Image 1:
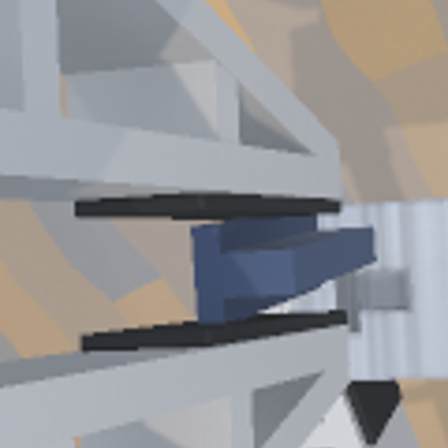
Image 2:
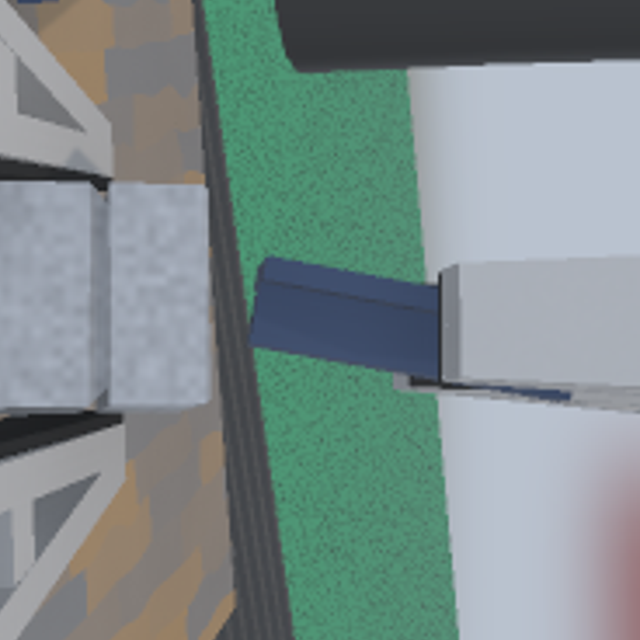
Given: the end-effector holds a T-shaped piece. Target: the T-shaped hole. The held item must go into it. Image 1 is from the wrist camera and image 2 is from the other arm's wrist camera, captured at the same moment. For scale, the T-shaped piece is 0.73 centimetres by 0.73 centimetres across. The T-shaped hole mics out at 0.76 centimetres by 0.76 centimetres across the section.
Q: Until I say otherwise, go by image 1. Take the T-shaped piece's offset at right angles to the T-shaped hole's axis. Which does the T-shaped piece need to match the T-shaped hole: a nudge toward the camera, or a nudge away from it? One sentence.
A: It needs a nudge toward the camera.
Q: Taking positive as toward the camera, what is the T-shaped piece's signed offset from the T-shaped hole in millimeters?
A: -0.6 mm
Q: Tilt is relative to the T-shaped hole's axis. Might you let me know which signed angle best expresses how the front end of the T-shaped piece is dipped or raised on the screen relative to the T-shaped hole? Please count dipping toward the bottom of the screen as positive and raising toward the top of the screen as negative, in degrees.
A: -4°
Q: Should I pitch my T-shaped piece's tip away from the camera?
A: No.
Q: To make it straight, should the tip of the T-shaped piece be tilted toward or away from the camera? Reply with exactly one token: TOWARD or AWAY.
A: TOWARD
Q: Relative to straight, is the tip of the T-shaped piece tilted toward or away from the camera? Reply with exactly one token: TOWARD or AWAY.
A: AWAY
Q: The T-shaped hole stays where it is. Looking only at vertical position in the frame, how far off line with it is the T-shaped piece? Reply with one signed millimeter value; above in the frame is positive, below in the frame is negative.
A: +4.4 mm
